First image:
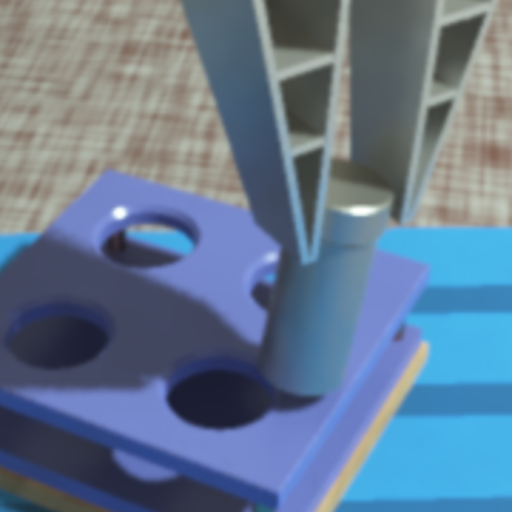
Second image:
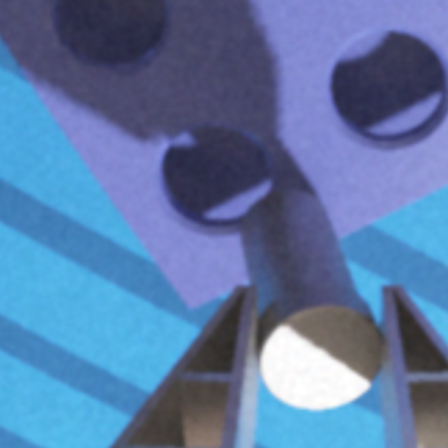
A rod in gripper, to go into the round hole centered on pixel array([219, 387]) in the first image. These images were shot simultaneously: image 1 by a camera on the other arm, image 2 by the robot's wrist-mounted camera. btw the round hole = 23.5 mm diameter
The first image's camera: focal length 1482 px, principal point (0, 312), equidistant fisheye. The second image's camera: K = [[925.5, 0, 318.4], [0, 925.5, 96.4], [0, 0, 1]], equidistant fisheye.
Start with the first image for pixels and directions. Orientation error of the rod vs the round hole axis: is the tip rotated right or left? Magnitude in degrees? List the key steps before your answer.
Tip at (298, 376)
30 mm back along its center line: (326, 256)
If it were straight, that would be at (305, 262)
The difference has a component of 20.9 px right
At about 4.98 px/mm, that's 20.9 / 4.98 = 4.2 mm
Its tail end leans asin(4.2 / 30) = 8° that way, so its tip points left
=> left, 8°
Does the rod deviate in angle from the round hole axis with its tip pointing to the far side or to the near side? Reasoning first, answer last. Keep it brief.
Tip at (298, 376)
30 mm back along its center line: (326, 256)
If it were straight, that would be at (305, 262)
The difference has a component of 8.6 px to the far side
At about 3.02 px/mm, that's 8.6 / 3.02 = 2.8 mm
Its tail end leans asin(2.8 / 30) = 5° that way, so its tip points to the near side
=> near side
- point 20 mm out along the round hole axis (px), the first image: (220, 314)
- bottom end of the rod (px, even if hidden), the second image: (284, 225)
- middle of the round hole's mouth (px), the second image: (214, 180)
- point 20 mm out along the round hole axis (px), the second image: (203, 226)
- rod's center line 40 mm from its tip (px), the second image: (316, 336)
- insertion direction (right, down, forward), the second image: [0.00, -0.35, 0.94]
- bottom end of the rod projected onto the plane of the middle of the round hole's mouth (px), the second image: (284, 218)
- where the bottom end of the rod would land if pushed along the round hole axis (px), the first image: (298, 386)
